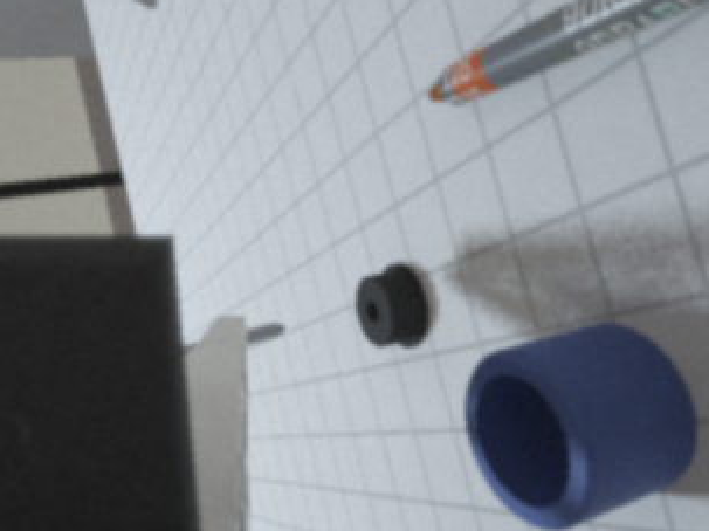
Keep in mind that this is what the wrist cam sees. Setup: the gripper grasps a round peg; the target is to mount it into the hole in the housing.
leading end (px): (284, 327)
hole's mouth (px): (372, 312)
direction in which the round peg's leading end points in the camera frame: [0.87, -0.22, 0.45]
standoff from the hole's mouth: 25 mm
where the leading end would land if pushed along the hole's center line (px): (369, 309)
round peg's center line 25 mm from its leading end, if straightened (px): (189, 348)
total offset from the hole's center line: 2 mm
